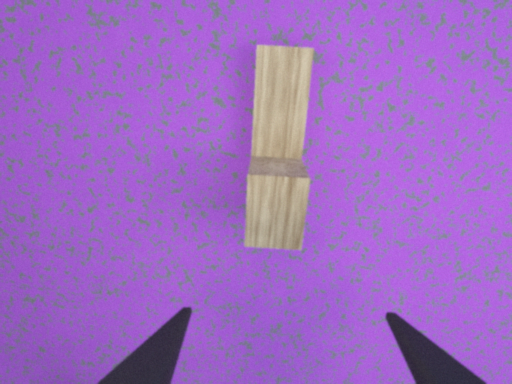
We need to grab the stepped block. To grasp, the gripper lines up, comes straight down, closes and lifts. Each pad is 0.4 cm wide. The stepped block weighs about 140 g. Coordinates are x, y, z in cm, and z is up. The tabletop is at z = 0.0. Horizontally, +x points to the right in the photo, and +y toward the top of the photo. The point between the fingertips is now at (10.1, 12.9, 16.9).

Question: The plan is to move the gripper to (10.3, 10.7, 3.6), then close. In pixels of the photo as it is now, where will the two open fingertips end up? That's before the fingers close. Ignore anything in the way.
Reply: (232, 218) and (324, 219)

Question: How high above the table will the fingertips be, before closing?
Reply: 3.6 cm

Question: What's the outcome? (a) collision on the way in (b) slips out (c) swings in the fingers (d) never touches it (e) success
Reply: e

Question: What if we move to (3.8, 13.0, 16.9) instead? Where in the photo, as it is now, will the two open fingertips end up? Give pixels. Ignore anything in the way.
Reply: (39, 305) and (228, 310)

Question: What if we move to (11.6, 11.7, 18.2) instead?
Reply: (224, 361) and (433, 367)

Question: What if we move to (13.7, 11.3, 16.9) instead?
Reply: (277, 342) and (465, 347)

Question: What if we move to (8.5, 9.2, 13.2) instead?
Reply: (183, 314) and (321, 318)

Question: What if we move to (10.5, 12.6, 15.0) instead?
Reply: (209, 286) and (376, 290)

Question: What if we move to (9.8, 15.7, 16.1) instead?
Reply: (183, 240) and (381, 244)

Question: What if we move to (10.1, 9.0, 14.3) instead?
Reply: (208, 332) and (355, 336)
